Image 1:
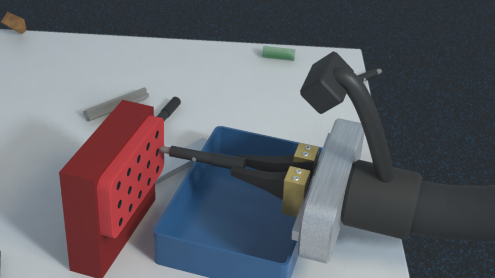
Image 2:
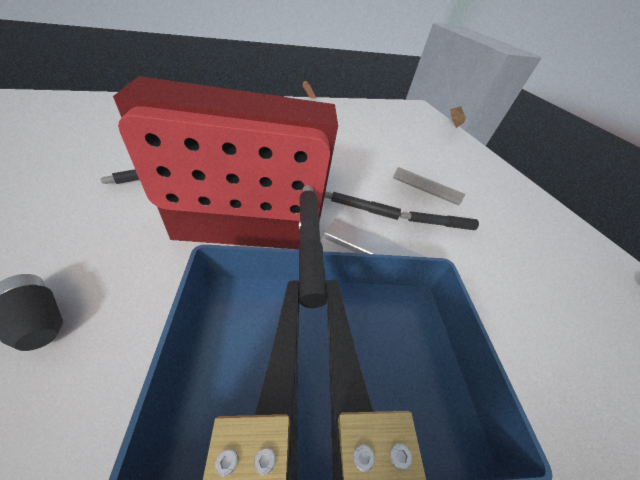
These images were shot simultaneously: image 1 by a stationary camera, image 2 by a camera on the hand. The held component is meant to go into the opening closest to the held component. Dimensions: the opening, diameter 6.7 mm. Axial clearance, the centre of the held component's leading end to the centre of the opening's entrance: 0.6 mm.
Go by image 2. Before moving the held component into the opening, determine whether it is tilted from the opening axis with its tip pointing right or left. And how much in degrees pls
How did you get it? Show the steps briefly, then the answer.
Tip at (307, 187)
50 mm back along its center line: (311, 254)
If it were straight, that would be at (306, 255)
The difference has a component of 4.1 px right
At about 2.26 px/mm, that's 4.1 / 2.26 = 1.8 mm
Its tail end leans asin(1.8 / 50) = 2° that way, so its tip points left
Answer: 2° left
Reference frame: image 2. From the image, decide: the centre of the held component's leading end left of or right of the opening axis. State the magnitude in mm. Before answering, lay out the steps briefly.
Tip at (307, 187), opening at (297, 185)
Gap along the axis ≈ 0.6 mm
Pushed straight in, it lands at (307, 186)
Its miss has a component of 9.9 px right
Scale that way ≈ 1.76 px/mm
Offset = 9.9 / 1.76 = 5.6 mm
Answer: 5.6 mm right
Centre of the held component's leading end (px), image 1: (160, 149)
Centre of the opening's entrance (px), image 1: (157, 152)
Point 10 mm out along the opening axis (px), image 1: (168, 155)
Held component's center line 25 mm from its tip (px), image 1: (188, 154)
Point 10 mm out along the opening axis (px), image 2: (297, 196)
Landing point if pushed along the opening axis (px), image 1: (160, 148)
